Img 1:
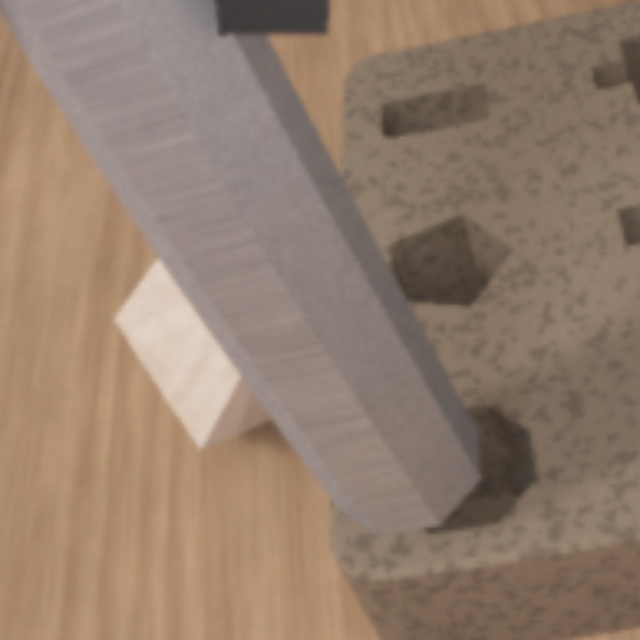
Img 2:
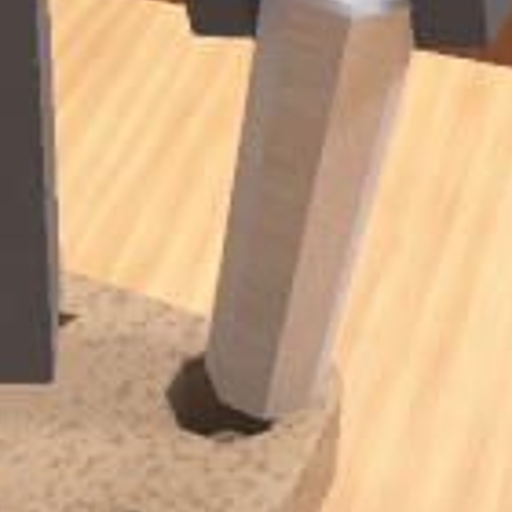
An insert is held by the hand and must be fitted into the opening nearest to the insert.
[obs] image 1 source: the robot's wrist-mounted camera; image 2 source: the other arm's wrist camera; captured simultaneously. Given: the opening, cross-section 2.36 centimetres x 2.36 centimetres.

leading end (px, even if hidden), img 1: (411, 473)
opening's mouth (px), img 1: (458, 464)
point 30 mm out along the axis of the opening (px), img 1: (419, 349)
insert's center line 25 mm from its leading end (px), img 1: (350, 379)
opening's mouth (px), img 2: (225, 393)
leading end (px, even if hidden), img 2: (263, 373)
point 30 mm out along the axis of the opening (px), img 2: (224, 295)
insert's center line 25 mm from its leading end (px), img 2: (279, 297)
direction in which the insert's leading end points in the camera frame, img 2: [-0.06, 0.63, 0.78]
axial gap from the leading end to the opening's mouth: 5.2 mm
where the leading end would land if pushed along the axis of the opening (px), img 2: (263, 389)
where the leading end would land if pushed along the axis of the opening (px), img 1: (418, 491)
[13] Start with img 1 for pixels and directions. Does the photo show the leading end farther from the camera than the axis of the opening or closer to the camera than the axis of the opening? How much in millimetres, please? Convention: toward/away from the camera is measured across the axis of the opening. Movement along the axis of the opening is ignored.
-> 2.3 mm closer
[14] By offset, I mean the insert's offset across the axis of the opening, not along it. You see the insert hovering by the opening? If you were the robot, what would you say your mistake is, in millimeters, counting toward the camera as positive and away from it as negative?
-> +2.3 mm
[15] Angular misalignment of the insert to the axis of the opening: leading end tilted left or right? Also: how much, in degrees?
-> 7° right
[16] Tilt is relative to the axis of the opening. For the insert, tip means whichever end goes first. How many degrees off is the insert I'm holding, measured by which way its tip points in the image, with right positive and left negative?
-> 7°
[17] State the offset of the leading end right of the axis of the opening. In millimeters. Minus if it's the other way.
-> -7.5
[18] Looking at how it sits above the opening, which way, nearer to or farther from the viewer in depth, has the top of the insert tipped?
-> Away from the viewer
